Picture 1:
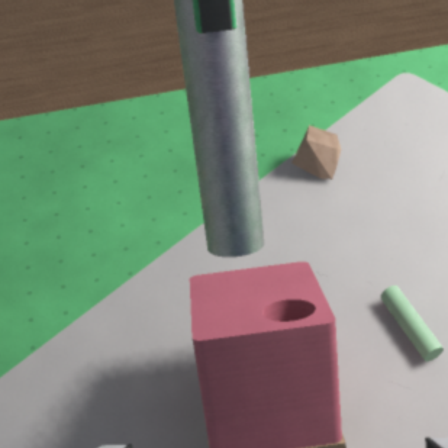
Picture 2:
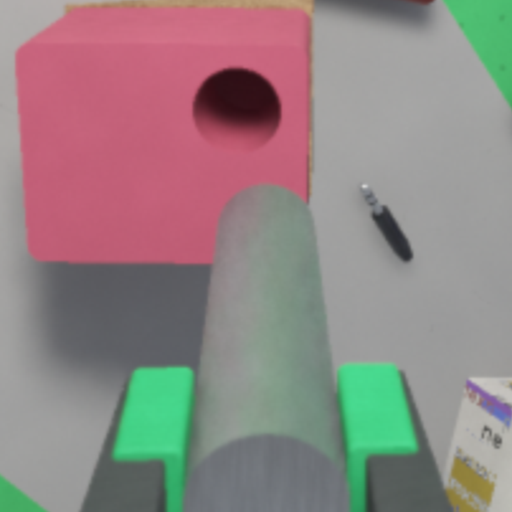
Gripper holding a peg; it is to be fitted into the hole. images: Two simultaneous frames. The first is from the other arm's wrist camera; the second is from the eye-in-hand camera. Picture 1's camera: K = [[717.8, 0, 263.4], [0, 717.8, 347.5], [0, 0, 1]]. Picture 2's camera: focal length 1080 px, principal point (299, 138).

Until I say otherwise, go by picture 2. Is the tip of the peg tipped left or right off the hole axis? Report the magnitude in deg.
2.8° left
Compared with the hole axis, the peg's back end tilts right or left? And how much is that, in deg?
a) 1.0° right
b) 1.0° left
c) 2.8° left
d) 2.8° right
d
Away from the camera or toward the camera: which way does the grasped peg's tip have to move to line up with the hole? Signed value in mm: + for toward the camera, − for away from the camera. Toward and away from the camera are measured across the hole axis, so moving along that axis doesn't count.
17
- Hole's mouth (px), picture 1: (289, 310)
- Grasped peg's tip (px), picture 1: (235, 245)
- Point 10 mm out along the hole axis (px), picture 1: (287, 287)
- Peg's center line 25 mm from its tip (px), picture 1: (228, 181)
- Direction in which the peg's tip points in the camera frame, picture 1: [0.09, 0.86, 0.50]
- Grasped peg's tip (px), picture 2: (266, 230)
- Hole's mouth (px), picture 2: (237, 111)
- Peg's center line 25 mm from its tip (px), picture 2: (266, 273)
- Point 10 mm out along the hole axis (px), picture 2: (233, 121)
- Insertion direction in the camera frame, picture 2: [0.02, -0.27, 0.96]
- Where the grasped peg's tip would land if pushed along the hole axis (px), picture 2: (272, 184)
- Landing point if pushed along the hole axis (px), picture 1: (245, 325)
